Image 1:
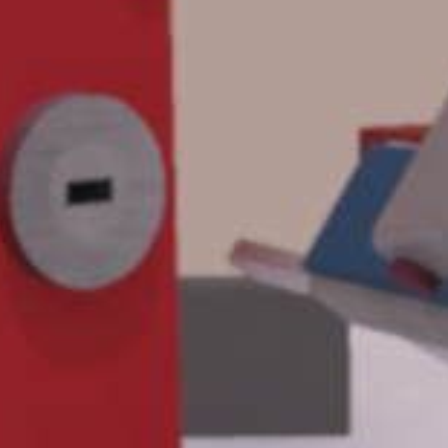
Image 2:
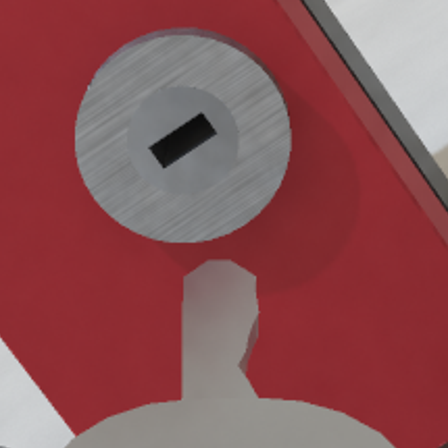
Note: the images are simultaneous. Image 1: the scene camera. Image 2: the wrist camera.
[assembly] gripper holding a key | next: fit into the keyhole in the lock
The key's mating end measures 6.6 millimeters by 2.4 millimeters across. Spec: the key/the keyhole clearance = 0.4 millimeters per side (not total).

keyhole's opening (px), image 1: [89, 191]
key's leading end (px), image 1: [234, 255]
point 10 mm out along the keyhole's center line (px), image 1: [141, 195]
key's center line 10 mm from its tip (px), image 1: [292, 271]
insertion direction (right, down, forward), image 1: [-0.49, -0.07, 0.87]
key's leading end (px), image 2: [218, 271]
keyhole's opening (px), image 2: [182, 140]
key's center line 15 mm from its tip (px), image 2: [223, 366]
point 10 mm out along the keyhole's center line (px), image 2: [178, 169]
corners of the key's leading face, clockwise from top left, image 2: [208, 260], [229, 260], [229, 282], [208, 283]
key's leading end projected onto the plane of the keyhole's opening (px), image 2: [222, 179]
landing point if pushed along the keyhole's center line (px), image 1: [97, 241]

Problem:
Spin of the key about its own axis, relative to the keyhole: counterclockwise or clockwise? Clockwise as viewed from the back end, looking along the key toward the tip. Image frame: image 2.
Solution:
clockwise

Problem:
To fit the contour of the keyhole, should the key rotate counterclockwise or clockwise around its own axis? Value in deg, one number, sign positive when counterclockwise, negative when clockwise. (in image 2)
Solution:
+35

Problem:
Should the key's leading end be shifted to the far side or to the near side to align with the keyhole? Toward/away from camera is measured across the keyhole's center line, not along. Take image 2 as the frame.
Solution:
near side

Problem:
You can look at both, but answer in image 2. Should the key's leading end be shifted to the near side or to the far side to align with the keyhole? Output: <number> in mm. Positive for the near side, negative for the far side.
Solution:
+4

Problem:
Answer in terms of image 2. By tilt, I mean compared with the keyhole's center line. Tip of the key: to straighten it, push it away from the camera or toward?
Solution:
Away

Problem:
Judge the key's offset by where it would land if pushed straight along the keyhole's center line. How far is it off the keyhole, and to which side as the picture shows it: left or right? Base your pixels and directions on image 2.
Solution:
5 mm to the right

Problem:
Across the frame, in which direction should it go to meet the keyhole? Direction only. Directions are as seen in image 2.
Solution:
left

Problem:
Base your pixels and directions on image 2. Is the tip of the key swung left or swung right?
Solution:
It's swung left.

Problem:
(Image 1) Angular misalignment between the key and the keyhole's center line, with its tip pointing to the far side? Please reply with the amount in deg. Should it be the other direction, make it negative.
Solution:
+1

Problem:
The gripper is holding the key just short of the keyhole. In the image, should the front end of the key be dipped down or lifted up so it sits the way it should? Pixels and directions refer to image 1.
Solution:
down
